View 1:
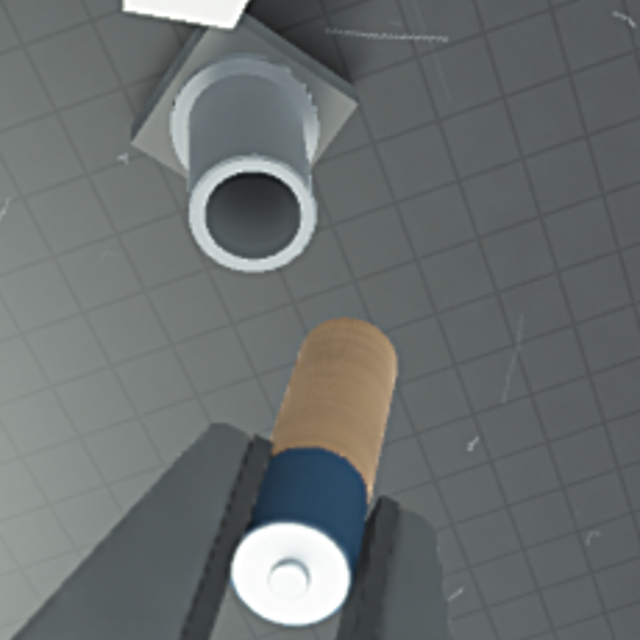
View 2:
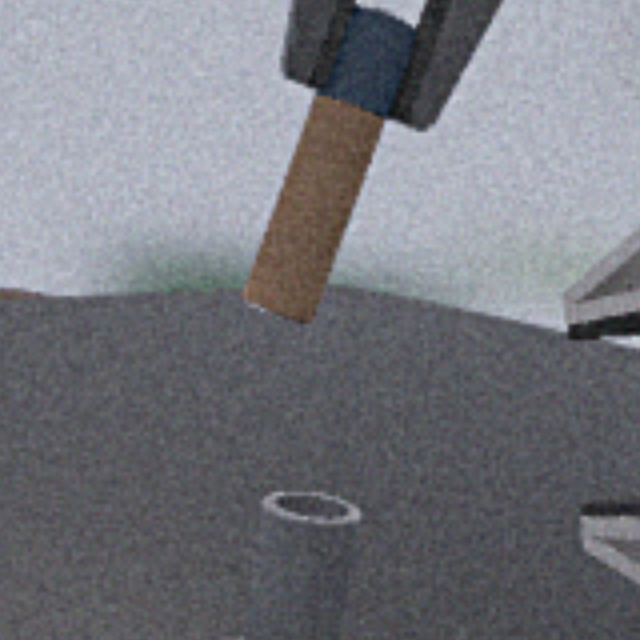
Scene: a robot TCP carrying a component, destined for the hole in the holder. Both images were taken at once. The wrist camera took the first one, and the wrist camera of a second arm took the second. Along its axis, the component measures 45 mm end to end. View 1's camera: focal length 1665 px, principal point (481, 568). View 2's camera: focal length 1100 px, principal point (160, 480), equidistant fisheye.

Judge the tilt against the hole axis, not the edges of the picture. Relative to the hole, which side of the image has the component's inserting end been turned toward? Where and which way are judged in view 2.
Left

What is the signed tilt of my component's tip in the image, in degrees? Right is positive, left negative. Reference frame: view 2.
-12.7°

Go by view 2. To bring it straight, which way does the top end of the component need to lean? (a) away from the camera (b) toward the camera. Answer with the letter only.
b

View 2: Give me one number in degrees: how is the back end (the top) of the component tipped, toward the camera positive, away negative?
-2.5°

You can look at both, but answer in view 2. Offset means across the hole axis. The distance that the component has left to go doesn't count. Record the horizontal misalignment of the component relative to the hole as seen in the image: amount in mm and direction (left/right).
9.1 mm left

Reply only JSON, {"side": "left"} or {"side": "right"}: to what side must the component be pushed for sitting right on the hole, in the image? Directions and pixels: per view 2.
{"side": "right"}

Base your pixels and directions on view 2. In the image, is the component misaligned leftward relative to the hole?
Yes

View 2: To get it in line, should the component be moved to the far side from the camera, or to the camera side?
To the far side from the camera, 3.0 mm.

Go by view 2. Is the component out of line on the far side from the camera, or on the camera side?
On the camera side, 3.0 mm.

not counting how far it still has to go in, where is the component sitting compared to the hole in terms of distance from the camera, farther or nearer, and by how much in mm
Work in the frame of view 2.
nearer, 3.0 mm
